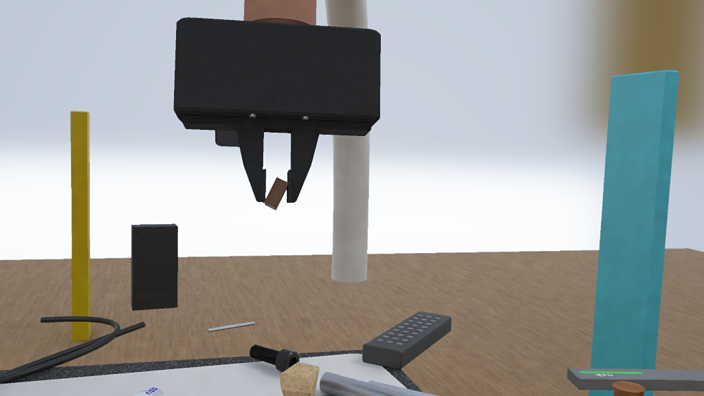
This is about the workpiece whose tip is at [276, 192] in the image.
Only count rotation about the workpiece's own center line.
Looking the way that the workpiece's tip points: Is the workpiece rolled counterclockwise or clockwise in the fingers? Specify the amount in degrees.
Counterclockwise, 25 degrees
